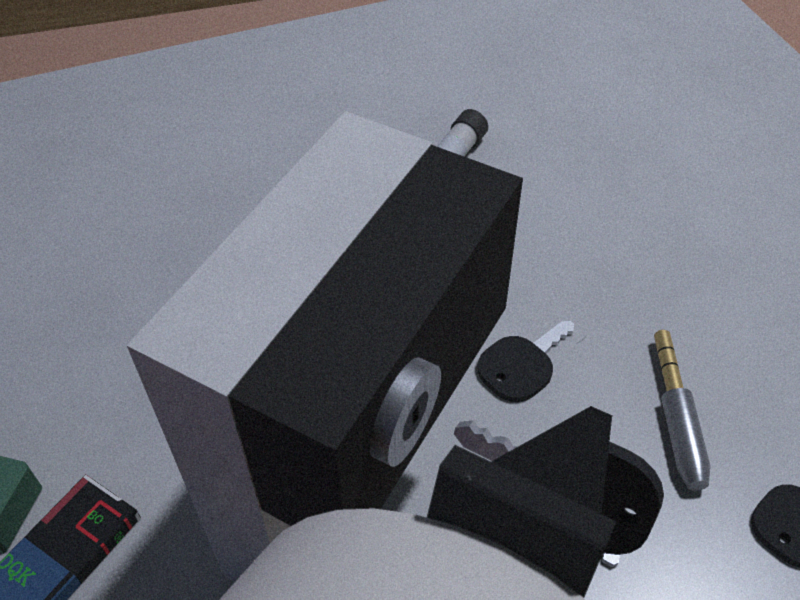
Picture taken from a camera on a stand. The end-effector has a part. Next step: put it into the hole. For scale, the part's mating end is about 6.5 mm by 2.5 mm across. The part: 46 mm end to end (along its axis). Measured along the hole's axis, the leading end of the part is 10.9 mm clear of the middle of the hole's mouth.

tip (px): [456, 427]
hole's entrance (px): [415, 416]
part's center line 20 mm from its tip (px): [538, 466]
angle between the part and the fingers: 89°
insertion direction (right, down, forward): [-0.87, -0.38, 0.32]
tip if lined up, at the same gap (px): [457, 436]
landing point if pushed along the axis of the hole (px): [414, 407]
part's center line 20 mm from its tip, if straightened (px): [538, 466]

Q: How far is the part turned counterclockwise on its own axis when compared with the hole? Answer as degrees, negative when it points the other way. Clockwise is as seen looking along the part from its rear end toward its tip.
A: -19

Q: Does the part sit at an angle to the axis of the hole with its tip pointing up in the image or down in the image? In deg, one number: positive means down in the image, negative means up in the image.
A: 0

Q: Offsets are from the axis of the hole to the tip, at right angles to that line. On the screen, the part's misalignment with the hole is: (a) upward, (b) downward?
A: (a) upward

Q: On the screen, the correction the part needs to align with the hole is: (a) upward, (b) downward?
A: (b) downward

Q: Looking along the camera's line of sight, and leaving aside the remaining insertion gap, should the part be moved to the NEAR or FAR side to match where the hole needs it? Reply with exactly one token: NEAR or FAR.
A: FAR

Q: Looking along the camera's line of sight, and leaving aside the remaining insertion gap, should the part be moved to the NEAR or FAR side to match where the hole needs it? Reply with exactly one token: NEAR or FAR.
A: FAR
